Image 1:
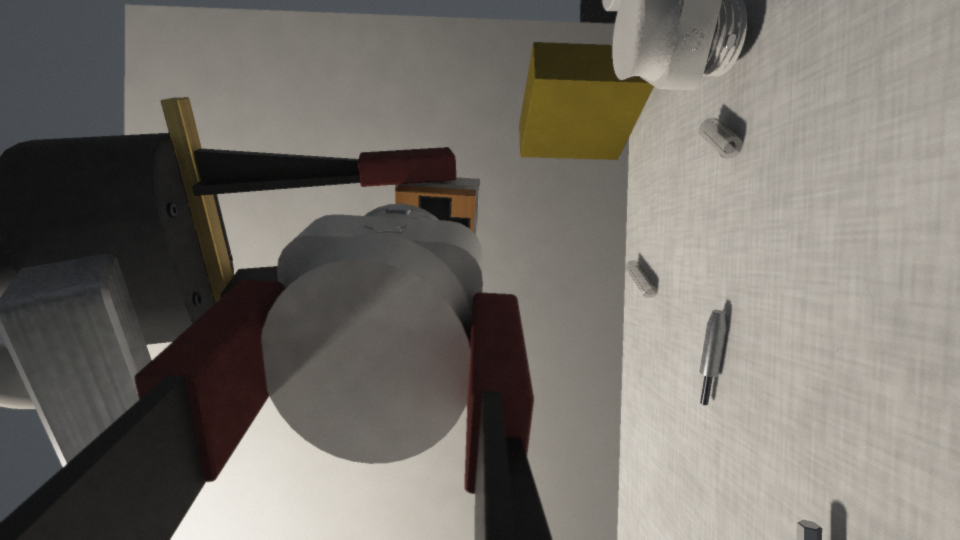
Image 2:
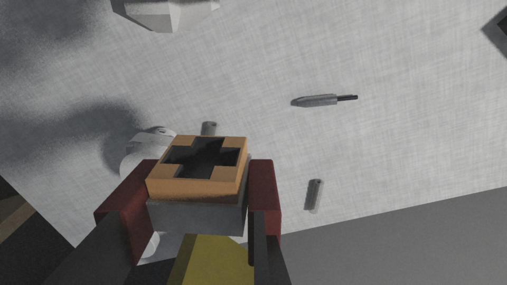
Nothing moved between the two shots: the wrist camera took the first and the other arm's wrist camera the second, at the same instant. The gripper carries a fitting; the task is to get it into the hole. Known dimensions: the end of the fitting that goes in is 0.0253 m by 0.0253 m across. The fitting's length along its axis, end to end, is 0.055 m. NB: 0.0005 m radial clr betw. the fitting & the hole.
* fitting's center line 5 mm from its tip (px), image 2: (168, 9)
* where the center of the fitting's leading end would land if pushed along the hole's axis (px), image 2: (193, 162)
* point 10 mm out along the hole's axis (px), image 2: (198, 131)
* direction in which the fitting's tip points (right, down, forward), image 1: [0.00, -0.38, 0.93]
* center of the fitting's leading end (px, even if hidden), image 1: (405, 269)
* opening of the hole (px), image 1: (434, 231)
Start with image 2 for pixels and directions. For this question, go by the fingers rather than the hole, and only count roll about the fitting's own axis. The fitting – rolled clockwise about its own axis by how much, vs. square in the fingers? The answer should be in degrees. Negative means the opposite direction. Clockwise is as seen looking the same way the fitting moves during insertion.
0
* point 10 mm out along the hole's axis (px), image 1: (432, 239)
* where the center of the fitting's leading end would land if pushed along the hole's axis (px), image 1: (421, 226)
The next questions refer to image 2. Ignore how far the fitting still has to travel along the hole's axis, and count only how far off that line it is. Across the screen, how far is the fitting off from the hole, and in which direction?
3.3 mm to the left
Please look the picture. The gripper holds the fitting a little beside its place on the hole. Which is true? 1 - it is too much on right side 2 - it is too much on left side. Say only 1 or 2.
2
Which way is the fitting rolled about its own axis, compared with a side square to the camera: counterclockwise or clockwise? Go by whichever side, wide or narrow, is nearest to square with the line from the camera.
clockwise
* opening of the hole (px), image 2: (201, 155)
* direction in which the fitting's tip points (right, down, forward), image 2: [0.02, 0.86, 0.52]
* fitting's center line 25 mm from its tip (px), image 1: (391, 305)
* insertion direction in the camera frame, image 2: [0.02, 0.86, 0.51]
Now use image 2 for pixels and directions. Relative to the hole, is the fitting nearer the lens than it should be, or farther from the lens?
Nearer
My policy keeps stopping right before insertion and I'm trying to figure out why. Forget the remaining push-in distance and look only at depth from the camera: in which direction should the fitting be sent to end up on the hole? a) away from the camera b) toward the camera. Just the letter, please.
a
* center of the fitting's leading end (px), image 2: (172, 29)
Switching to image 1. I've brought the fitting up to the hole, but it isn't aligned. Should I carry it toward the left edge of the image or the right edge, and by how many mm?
The right edge, 5.3 mm
